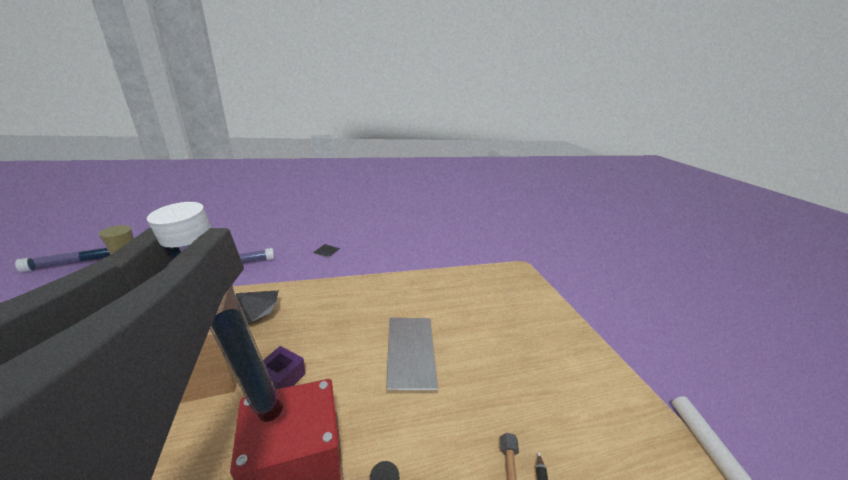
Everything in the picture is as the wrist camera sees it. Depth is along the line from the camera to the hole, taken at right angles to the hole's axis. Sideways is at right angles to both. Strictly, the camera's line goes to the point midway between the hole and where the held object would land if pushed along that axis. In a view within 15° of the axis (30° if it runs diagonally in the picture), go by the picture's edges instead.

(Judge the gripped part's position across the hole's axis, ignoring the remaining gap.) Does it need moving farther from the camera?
Yes.
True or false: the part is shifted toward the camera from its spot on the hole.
True
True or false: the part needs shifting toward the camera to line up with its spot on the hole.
False
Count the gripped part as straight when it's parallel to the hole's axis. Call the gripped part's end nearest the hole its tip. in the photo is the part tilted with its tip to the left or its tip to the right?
right
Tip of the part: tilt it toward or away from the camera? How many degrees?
Away, 4°
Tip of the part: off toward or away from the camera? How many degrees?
Toward, 4°
